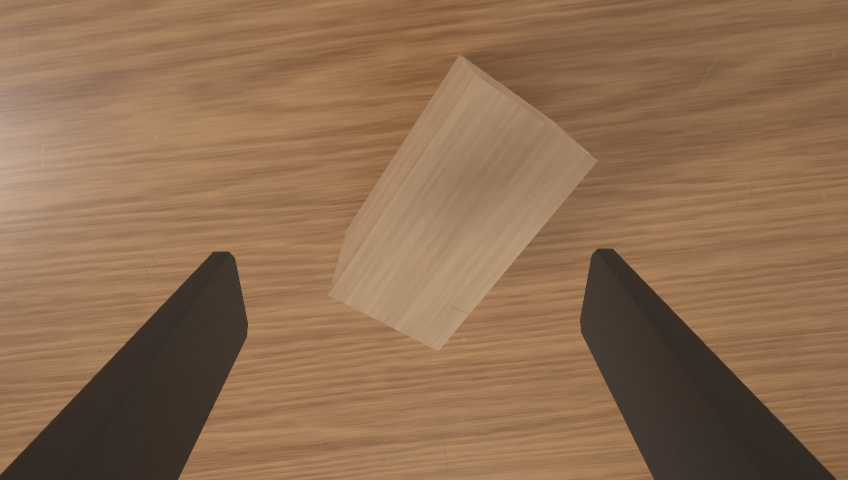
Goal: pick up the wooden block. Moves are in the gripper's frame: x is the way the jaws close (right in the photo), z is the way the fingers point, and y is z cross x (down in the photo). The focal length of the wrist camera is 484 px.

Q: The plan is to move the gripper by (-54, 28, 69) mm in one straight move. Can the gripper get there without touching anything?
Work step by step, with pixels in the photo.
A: Path of the gripper's tip: (414, 290) to (250, 250)
Height above the table: 59 mm to -10 mm
After 33 mm, a finger hits the wooden block at (462, 294).
Answer: No.

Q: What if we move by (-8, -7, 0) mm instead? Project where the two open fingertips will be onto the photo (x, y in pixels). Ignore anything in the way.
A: (185, 256) and (544, 253)

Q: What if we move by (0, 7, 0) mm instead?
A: (248, 324) and (579, 321)

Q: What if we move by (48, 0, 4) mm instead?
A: (515, 276) and (837, 273)
